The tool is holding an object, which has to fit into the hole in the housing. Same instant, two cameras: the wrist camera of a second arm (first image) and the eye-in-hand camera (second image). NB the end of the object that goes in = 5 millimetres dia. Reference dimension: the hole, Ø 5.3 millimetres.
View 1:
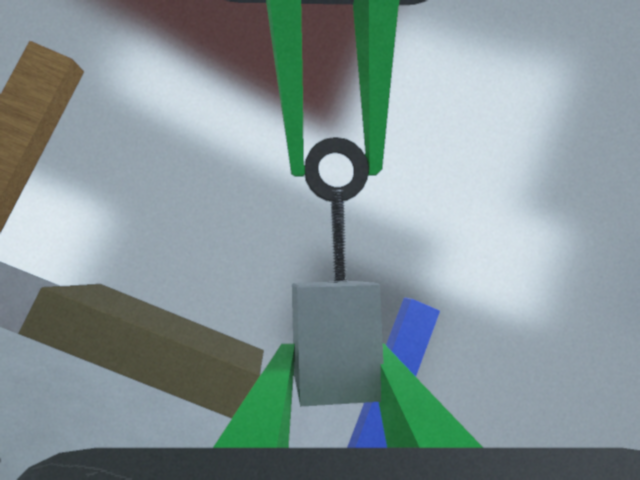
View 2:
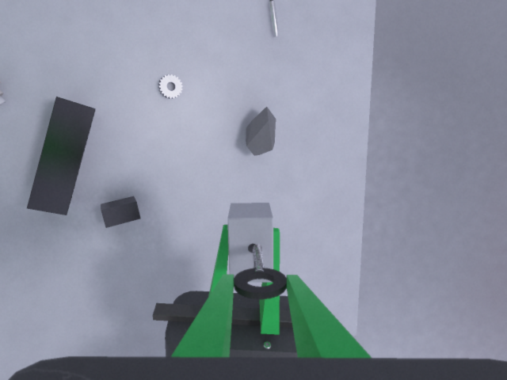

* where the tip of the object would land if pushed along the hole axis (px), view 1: [340, 282]
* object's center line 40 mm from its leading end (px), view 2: [260, 285]
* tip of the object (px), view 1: [340, 282]
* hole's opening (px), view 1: [332, 282]
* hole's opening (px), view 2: [252, 248]
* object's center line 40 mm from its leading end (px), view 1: [336, 163]
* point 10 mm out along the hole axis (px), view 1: [331, 252]
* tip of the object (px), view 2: [257, 248]
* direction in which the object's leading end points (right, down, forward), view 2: [-0.01, -0.19, 0.98]
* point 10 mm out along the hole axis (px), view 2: [253, 255]
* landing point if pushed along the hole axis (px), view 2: [257, 248]
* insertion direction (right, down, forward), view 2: [-0.01, -0.19, 0.98]
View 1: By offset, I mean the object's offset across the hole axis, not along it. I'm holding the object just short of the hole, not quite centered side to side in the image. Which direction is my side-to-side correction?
Leftward.
